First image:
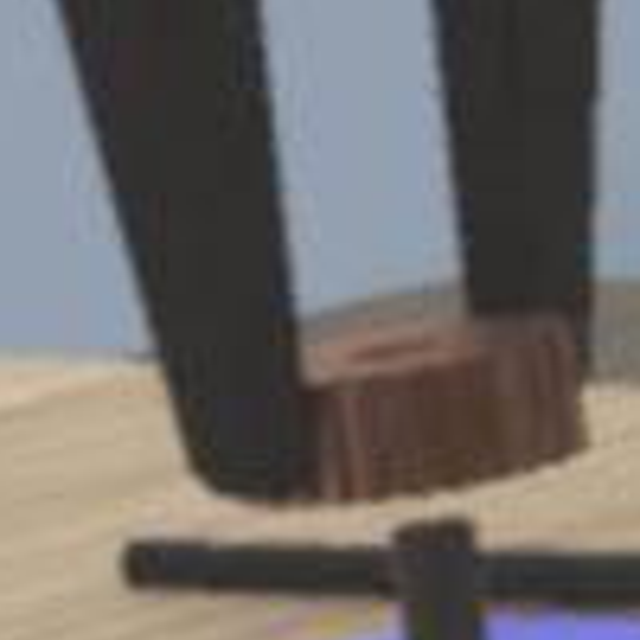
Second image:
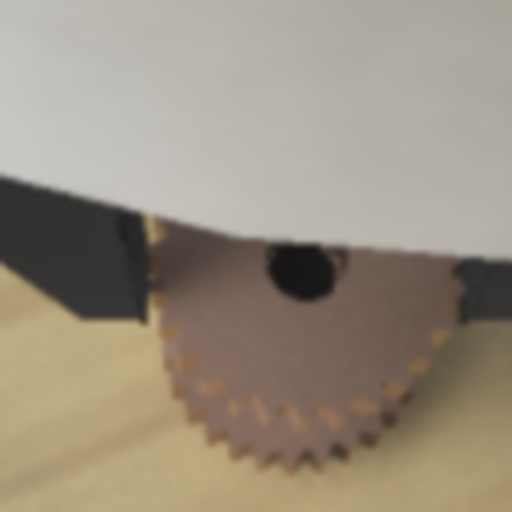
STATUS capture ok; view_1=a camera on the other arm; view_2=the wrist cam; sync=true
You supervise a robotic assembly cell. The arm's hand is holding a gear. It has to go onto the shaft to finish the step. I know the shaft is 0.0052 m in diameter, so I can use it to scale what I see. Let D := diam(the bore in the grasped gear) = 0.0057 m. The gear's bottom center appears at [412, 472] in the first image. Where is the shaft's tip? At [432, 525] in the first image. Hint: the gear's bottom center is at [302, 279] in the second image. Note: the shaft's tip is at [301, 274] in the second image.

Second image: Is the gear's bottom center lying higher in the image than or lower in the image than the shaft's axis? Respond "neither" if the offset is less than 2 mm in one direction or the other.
neither
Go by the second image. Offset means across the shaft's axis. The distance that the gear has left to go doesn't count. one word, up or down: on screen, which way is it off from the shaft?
down
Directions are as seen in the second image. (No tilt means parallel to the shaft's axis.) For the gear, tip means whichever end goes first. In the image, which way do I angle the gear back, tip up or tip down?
Tip down
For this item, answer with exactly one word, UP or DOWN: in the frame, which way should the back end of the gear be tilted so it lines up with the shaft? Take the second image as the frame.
UP
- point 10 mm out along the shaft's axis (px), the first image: [413, 360]
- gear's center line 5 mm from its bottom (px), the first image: [398, 390]
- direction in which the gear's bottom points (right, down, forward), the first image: [0.16, 0.99, 0.01]
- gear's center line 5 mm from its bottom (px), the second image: [305, 267]
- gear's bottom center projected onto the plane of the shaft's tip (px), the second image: [301, 289]
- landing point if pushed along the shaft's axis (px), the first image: [418, 524]
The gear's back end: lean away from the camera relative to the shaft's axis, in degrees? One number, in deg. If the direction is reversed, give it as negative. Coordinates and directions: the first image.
1
